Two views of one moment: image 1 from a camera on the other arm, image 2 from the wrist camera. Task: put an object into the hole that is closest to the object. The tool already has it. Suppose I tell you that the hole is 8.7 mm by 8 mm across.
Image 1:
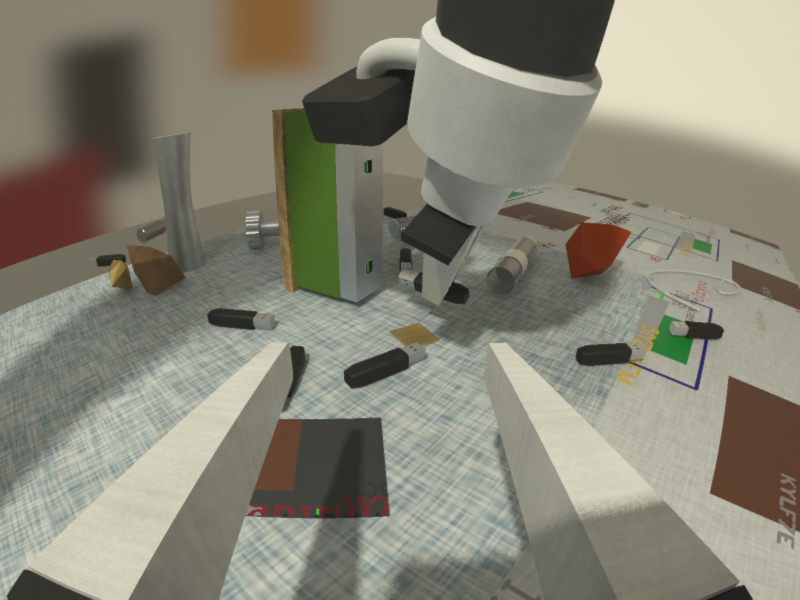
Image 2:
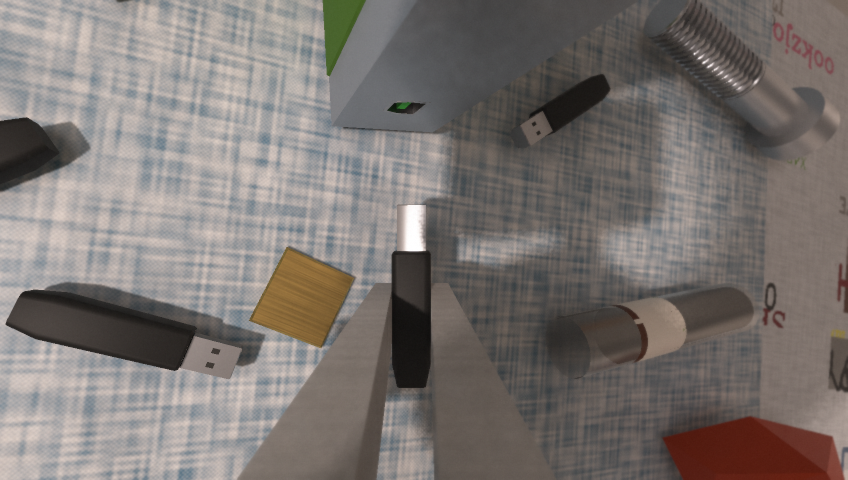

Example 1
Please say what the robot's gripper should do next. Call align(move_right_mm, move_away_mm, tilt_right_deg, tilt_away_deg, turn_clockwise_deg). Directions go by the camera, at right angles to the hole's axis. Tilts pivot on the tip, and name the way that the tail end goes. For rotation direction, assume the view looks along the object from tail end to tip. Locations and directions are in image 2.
align(-0.3, -1.2, 3, -2, 24)
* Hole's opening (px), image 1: (369, 267)
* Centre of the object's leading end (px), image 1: (401, 276)
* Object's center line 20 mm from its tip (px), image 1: (428, 284)
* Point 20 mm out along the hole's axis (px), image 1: (394, 273)
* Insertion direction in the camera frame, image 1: [-0.86, -0.24, 0.44]
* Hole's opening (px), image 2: (405, 107)
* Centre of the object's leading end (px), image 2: (411, 205)
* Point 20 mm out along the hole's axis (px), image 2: (409, 185)
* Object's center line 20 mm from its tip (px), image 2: (411, 282)
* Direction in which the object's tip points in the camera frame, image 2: [0.00, -1.00, -0.02]
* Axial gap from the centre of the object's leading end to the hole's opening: 25 mm
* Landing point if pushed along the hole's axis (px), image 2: (406, 109)
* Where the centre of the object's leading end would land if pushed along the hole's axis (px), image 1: (369, 268)

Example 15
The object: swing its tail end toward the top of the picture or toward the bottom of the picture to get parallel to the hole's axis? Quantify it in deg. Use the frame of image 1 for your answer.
3° up

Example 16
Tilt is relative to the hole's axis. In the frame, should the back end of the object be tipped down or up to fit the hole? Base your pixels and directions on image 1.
up
